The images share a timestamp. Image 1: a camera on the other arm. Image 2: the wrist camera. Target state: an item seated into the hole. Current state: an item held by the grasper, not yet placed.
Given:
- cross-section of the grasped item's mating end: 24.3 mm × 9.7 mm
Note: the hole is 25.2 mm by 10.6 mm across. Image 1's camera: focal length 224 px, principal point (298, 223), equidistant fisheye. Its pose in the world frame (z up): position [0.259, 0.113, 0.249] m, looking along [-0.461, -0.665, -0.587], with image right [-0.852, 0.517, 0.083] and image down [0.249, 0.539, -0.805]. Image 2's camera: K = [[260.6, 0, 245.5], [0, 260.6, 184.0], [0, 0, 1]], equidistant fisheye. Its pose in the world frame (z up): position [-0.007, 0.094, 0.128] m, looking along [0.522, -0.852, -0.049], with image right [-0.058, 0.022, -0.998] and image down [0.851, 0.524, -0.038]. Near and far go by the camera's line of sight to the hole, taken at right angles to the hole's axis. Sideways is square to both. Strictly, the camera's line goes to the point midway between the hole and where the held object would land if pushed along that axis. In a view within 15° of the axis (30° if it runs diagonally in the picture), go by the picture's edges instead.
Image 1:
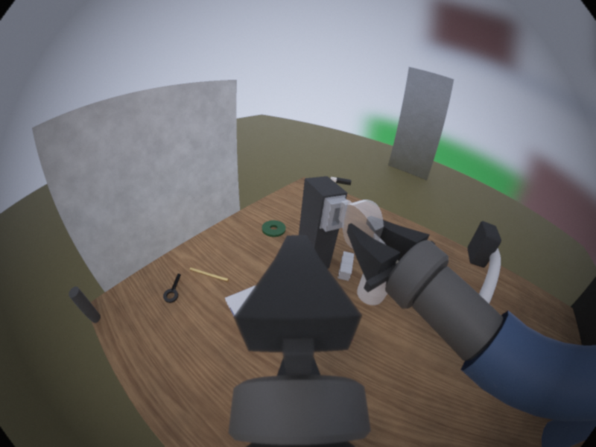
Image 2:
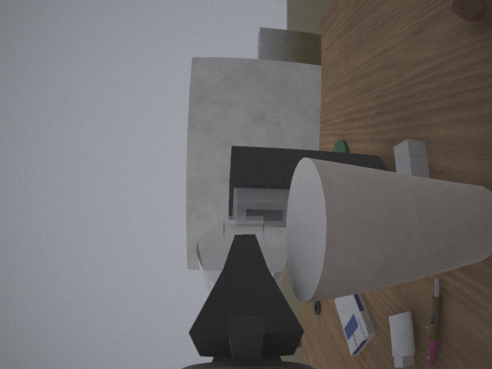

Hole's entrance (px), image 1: (337, 216)
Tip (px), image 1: (343, 209)
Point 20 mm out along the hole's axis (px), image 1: (346, 226)
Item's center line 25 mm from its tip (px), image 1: (357, 221)
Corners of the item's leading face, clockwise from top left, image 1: (341, 201), (347, 199), (344, 216), (338, 219)
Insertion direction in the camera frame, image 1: [-0.41, -0.57, 0.72]
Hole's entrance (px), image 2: (265, 215)
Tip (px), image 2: (243, 221)
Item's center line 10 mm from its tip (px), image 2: (243, 232)
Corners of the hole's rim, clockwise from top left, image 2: (246, 209), (285, 210), (282, 221), (245, 220)
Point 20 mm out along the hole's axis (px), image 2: (267, 238)
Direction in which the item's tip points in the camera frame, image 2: [-0.01, -0.56, 0.83]
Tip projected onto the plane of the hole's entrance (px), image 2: (243, 213)
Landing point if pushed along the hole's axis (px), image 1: (339, 206)
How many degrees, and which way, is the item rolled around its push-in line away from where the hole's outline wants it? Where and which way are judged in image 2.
3.8° counterclockwise.
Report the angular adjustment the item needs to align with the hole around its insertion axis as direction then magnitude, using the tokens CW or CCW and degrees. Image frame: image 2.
CW 3.8
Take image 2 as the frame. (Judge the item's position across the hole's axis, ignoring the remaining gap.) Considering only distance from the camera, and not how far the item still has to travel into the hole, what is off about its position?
It is too close to the camera
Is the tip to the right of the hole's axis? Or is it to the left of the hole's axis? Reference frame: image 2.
Left
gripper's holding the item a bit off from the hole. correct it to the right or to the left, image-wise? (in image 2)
to the right
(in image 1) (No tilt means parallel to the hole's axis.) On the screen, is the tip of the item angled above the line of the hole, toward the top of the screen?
No
